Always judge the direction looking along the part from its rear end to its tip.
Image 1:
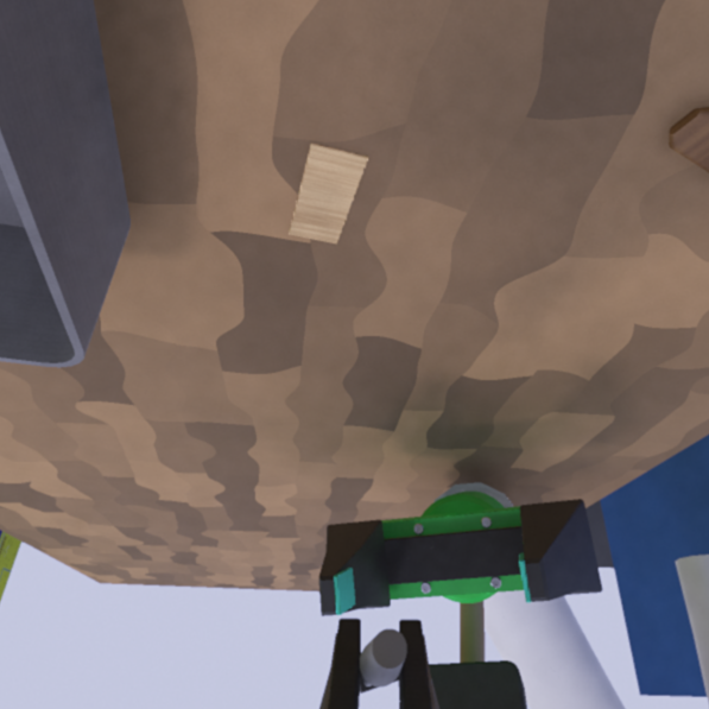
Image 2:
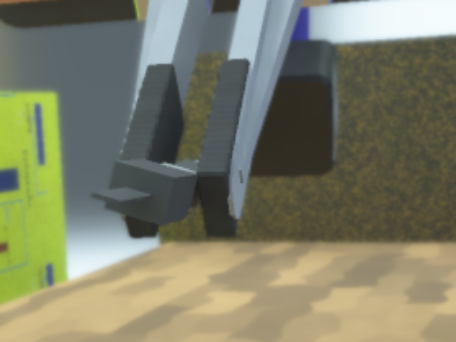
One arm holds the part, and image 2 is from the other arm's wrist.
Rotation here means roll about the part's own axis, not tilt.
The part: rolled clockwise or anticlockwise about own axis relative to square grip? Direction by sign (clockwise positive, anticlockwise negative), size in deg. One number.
-17
